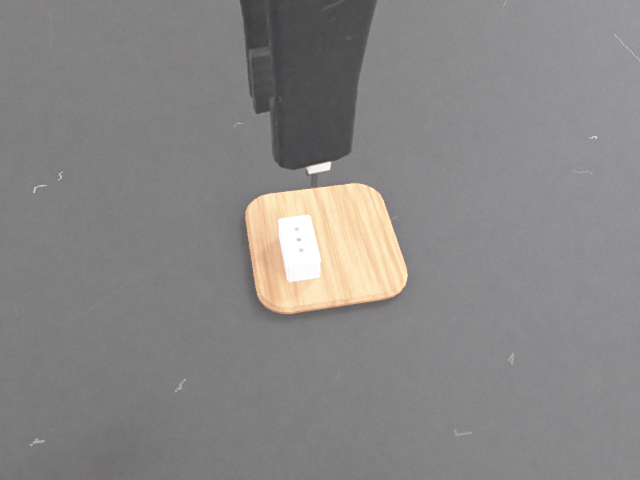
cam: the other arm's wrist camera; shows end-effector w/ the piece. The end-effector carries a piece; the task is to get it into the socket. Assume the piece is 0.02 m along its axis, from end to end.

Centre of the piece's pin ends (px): [308, 174]
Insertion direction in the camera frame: [-0.04, 0.60, 0.80]
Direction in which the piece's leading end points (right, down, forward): [-0.08, 0.59, 0.80]
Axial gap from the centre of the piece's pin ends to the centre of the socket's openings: 29.2 mm
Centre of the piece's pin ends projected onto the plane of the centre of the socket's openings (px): [307, 252]
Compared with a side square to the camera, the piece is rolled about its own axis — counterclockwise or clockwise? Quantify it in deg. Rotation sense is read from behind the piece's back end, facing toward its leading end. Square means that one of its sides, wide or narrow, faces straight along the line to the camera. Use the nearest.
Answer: 22 deg counterclockwise
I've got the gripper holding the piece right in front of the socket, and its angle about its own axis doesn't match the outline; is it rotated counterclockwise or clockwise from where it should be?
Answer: It's rotated 8° counterclockwise from where it should be.
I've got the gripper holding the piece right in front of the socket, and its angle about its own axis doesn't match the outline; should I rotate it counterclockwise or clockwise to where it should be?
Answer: Rotate it 8° clockwise.
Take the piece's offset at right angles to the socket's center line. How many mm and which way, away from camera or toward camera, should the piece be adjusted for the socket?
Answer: 4.3 mm away from the camera.
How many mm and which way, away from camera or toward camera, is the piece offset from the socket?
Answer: 4.3 mm toward the camera.
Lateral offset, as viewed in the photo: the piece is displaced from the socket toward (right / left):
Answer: Right
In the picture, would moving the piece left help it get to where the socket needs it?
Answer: Yes
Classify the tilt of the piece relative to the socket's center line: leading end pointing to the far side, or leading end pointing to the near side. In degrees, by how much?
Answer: 1 deg to the far side
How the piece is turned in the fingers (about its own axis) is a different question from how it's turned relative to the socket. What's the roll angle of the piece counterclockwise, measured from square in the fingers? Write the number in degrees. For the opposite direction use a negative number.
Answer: 0
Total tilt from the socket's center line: 3 deg
